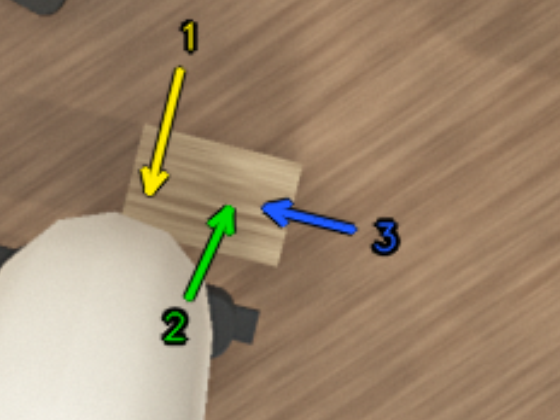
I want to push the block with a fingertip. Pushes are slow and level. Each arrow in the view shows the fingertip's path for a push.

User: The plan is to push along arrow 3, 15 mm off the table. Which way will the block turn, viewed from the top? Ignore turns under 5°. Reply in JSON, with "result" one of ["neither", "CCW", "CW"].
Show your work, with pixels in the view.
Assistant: The push goes from (352, 229) to (267, 208).
In the view, it goes mostly left.
The center of mass is at (211, 194).
The push's line passes through the center of mass.
Pushing left, through the center of mass, slides it with almost no turn.
Answer: {"result": "neither"}
